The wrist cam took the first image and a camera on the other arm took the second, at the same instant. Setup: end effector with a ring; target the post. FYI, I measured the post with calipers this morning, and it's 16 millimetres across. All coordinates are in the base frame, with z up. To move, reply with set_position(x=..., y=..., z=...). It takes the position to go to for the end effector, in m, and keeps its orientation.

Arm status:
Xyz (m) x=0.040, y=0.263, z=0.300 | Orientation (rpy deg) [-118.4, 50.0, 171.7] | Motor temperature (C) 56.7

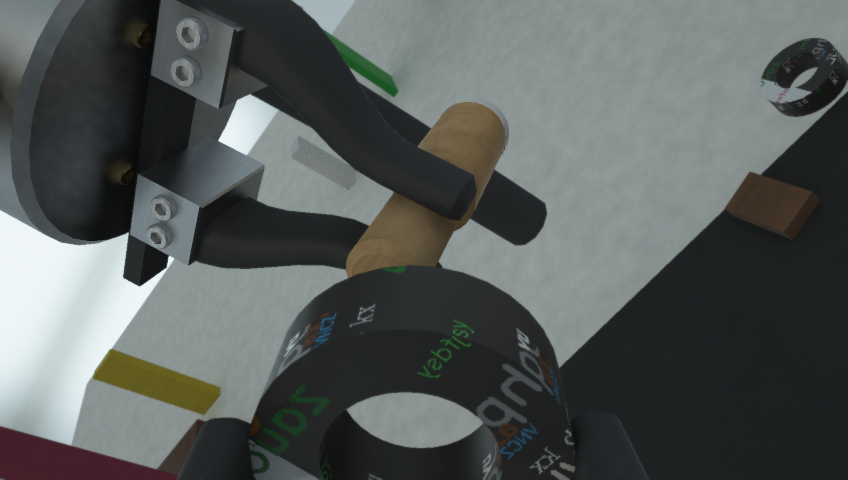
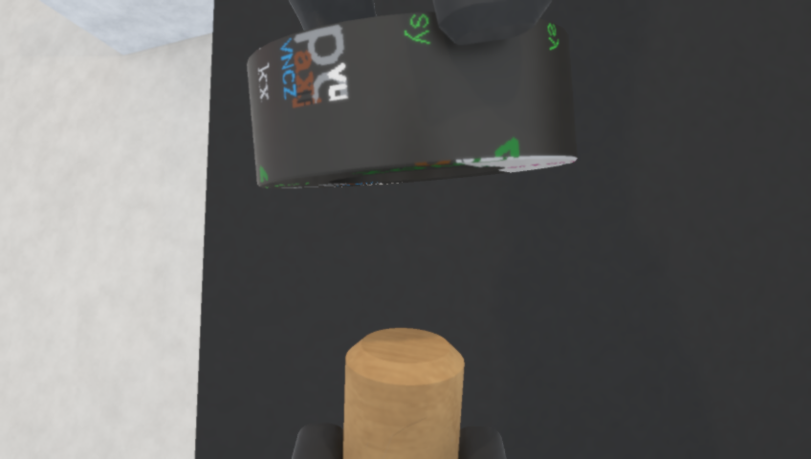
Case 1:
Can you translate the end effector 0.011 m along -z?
set_position(x=0.040, y=0.263, z=0.289)
